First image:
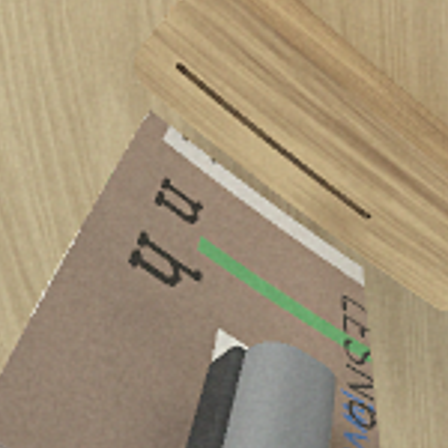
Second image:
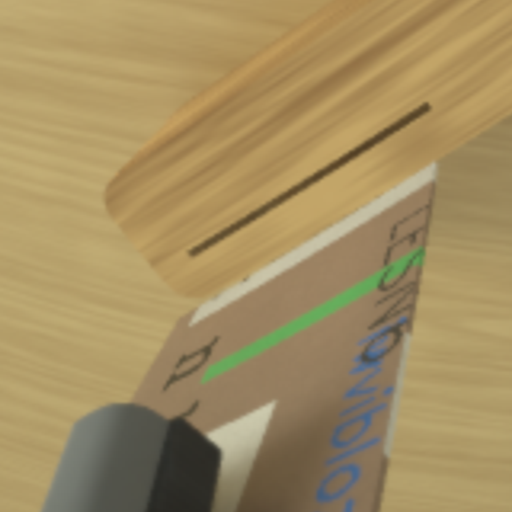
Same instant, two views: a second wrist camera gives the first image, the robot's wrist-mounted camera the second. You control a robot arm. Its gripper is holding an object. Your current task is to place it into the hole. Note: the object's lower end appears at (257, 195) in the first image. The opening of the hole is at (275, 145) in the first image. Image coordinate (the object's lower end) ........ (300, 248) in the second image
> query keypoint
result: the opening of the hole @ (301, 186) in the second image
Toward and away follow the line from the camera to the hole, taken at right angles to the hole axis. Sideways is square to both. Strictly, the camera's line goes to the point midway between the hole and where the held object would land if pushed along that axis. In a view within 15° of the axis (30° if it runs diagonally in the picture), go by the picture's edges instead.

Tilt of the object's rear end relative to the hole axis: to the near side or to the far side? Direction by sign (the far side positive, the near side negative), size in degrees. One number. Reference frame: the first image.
0
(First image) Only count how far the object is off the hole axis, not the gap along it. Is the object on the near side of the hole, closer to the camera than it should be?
No
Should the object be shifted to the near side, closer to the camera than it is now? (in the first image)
Yes
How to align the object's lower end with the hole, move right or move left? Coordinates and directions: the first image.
Right
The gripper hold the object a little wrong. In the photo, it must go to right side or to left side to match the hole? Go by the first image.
Right side
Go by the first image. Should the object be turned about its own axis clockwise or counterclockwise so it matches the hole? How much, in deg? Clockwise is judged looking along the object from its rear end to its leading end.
Clockwise, 1°
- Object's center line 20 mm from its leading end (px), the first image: (248, 247)
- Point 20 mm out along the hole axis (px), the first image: (269, 187)
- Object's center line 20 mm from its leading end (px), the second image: (272, 314)
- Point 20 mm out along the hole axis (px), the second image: (276, 239)
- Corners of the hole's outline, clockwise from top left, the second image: (188, 250), (423, 103), (428, 111), (194, 256)
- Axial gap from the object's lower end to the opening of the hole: 0.0163 m
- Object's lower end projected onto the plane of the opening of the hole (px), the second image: (319, 204)
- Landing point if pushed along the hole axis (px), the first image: (263, 160)
